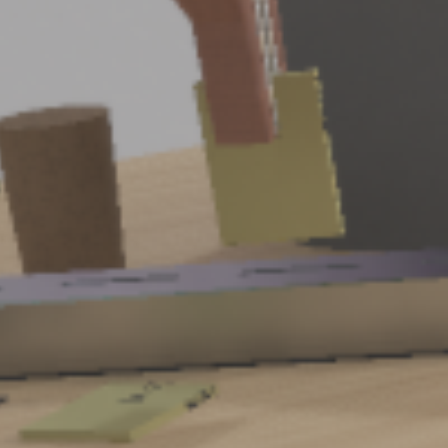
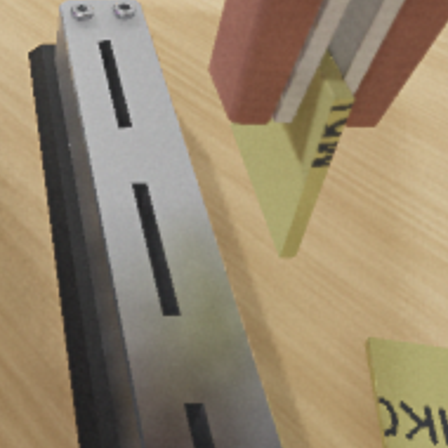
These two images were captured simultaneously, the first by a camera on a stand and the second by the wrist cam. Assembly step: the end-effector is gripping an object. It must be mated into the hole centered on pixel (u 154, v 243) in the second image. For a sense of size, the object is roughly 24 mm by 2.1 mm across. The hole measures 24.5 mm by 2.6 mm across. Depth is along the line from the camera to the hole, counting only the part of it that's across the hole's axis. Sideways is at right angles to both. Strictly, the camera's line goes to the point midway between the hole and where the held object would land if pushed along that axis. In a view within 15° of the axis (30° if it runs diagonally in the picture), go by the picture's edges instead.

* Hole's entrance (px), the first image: (299, 269)
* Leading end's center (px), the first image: (283, 240)
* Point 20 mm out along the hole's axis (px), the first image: (283, 172)
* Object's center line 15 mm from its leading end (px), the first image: (269, 164)
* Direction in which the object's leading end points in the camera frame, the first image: [0.13, 0.95, 0.29]
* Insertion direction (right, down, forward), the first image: [0.11, 0.92, 0.38]
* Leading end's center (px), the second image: (260, 187)
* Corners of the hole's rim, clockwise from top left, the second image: (131, 182), (146, 182), (181, 315), (162, 315)
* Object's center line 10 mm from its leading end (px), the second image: (272, 144)
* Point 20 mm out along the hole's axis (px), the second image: (176, 160)
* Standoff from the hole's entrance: 10.8 mm
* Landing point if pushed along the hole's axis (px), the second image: (243, 230)
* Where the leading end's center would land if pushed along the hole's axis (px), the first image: (292, 292)
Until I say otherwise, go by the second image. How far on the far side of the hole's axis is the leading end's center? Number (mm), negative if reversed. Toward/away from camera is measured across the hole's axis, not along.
8.6
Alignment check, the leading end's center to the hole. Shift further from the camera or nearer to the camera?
Nearer
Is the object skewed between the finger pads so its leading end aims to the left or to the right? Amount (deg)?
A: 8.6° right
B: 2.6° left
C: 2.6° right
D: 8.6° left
A
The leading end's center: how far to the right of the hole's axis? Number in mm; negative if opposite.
11.5
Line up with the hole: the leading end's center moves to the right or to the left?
Left
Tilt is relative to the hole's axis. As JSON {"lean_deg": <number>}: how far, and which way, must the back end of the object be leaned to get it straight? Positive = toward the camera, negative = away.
{"lean_deg": -3.8}
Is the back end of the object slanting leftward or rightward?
It slants leftward.
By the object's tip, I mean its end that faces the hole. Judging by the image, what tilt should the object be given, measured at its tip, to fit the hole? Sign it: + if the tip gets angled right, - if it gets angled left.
-3.6°
